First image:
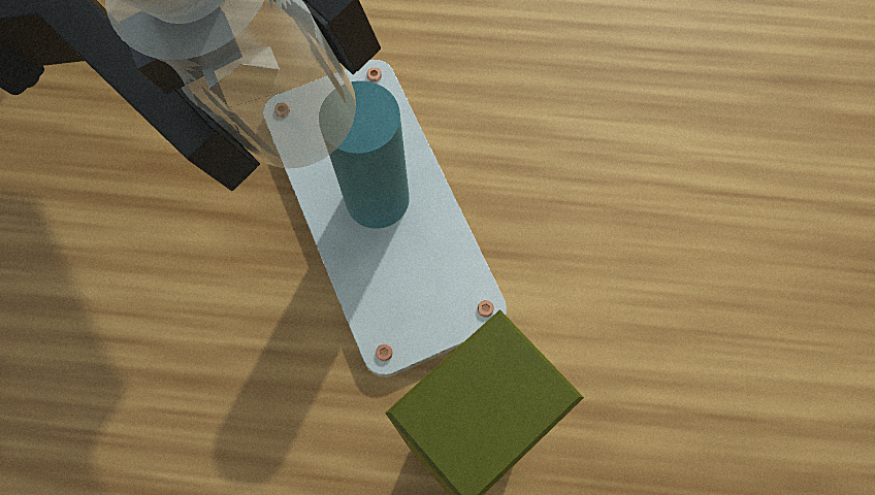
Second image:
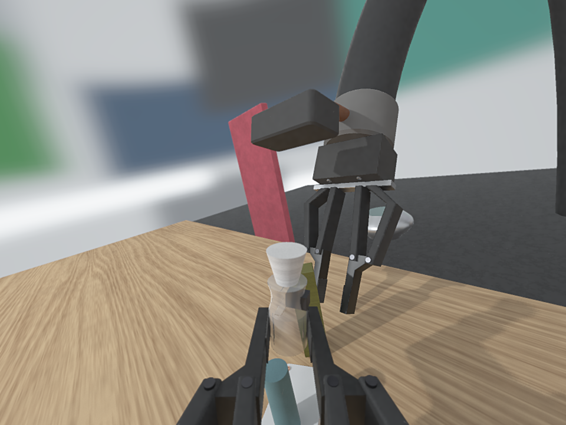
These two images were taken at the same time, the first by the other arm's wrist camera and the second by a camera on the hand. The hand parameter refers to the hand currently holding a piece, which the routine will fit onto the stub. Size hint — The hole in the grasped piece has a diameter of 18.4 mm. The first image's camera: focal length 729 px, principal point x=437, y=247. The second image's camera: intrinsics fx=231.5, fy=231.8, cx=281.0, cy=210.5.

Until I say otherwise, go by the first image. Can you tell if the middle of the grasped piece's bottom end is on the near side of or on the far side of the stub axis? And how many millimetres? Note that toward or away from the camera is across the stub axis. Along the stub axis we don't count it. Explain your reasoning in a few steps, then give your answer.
The first image: bottom at x=296, y=110, stub at x=359, y=116
The second image: bottom at x=288, y=341, stub at x=274, y=369
Let g be the gap along the axis, d the offset away from the first image's camera, and s the offset to the right in the first image
s ≈ -11.3 mm
In the first image it looks 3.2 mm out along the axis: 0.5 g + 0.87 d + 0.06 s = 3.2
In the second image it looks 10.9 mm out along the axis: 0.71 g - 0.53 d + 0.47 s = 10.9
Solving: g = 18.3 mm, d = -6.1 mm
So: near side, 6.1 mm
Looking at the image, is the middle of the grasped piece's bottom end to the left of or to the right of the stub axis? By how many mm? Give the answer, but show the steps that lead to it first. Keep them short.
Bottom at x=296, y=110, stub at x=359, y=116
Gap along the axis ≈ 18.4 mm
Pushed straight on, it lands at x=313, y=155
Its miss has a component of 55.1 px left
Scale that way ≈ 4.86 px/mm
Offset = 55.1 / 4.86 = 11.3 mm
So: left, 11.3 mm
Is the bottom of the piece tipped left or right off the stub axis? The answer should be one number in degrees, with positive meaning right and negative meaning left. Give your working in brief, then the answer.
Bottom at x=296, y=110
30 mm back along its center line: x=225, y=24
If it were straight, that would be at x=256, y=4
The difference has a component of 35.7 px left
At about 7.15 px/mm, that's 35.7 / 7.15 = 5.0 mm
Its top leans asin(5.0 / 30) = 10° that way, so its bottom points right
So: 10
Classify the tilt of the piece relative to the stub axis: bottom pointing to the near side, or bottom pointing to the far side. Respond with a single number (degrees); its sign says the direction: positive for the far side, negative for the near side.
3
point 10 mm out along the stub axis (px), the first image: x=353, y=91
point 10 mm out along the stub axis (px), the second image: x=271, y=356
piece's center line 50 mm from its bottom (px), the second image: x=286, y=266
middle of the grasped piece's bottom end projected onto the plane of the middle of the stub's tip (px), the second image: x=294, y=366
